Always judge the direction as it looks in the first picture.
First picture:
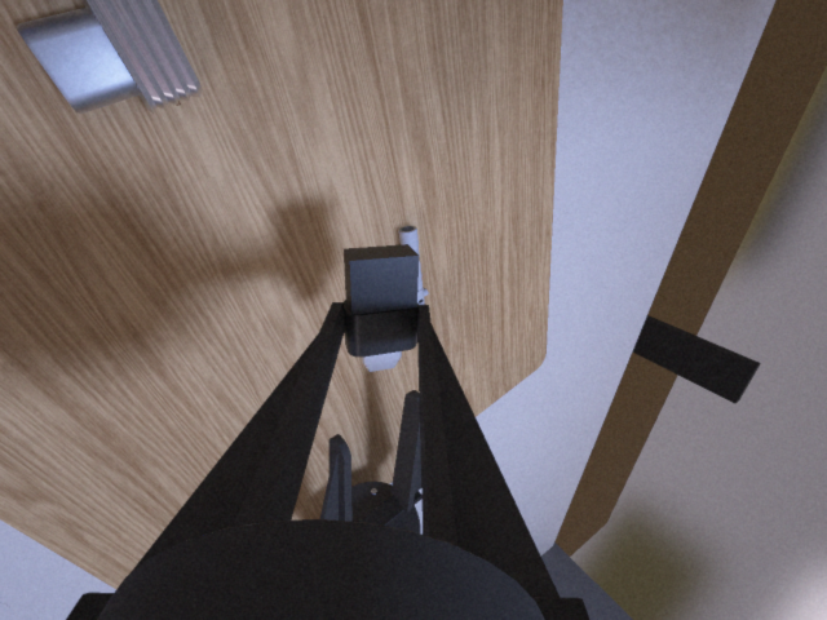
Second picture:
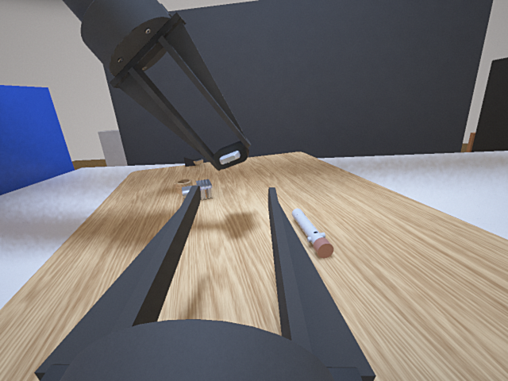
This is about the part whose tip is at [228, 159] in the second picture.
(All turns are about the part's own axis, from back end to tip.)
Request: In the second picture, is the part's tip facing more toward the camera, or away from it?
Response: toward
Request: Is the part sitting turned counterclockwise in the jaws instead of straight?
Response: yes
